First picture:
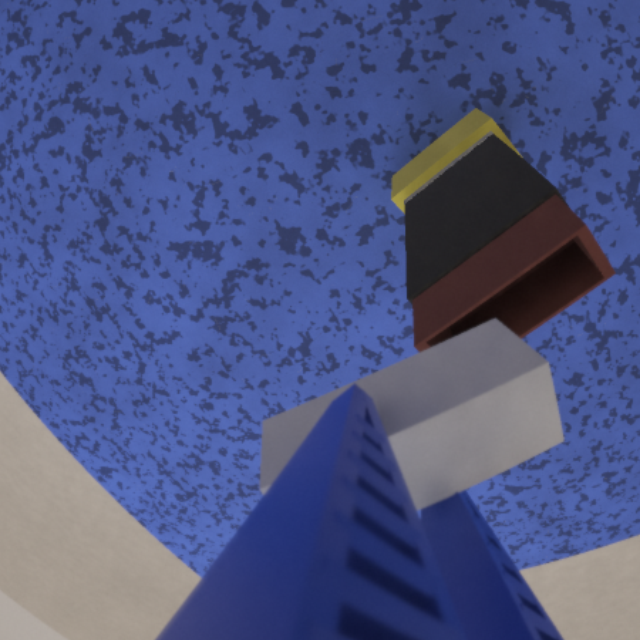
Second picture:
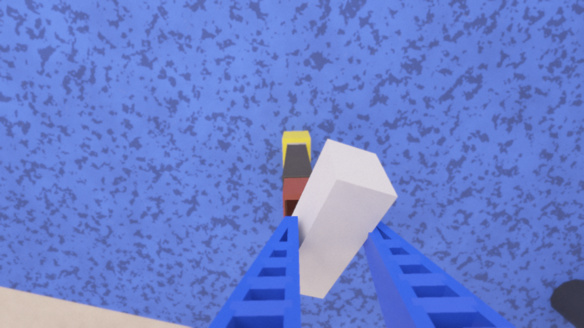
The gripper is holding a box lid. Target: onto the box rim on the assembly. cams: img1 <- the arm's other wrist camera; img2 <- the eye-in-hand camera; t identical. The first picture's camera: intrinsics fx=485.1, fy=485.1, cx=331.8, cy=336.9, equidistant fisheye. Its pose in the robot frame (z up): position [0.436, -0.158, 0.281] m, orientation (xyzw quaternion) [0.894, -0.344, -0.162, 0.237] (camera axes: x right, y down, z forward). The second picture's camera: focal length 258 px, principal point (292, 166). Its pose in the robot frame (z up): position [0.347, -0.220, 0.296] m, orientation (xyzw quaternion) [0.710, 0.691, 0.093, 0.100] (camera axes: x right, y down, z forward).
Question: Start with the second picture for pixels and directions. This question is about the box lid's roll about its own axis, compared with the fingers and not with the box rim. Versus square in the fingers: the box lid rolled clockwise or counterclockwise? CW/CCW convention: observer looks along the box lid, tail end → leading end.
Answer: Clockwise
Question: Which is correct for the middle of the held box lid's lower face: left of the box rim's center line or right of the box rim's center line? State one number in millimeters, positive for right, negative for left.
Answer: 12.3
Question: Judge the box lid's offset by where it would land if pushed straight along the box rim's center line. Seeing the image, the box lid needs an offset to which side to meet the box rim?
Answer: The left
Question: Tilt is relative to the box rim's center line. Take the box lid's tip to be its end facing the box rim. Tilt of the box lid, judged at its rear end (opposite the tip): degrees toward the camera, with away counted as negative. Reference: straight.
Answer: -17°
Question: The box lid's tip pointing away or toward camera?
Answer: toward
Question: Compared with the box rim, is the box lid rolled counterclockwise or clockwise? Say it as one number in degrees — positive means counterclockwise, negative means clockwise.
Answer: -21
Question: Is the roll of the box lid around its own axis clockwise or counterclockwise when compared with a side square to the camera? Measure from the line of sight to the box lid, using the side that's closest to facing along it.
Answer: Clockwise
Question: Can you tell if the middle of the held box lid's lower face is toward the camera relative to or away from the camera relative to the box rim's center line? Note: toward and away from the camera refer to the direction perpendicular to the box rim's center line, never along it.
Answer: Toward
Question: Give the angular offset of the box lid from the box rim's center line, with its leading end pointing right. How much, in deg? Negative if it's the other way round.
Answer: 2
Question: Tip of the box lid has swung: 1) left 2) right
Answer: 2
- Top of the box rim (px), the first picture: (515, 310)
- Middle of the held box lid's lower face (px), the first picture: (394, 404)
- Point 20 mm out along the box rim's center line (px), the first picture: (533, 357)
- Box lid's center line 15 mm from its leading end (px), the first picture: (410, 441)
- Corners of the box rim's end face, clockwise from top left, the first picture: (413, 346), (586, 224), (616, 273), (450, 384)
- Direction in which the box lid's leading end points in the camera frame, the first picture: [-0.10, -0.36, 0.93]
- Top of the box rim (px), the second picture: (299, 240)
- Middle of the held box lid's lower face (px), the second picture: (322, 201)
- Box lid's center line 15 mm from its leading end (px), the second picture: (325, 229)
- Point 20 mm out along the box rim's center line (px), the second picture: (300, 265)
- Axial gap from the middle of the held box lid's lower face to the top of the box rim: 20.6 mm
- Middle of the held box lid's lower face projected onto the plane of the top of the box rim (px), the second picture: (317, 184)
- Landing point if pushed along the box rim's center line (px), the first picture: (396, 351)
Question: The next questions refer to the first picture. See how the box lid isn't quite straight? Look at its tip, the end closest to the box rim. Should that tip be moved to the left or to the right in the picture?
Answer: Right
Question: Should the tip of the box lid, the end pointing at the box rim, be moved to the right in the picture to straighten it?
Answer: Yes
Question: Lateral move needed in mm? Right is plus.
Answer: 31.3 mm
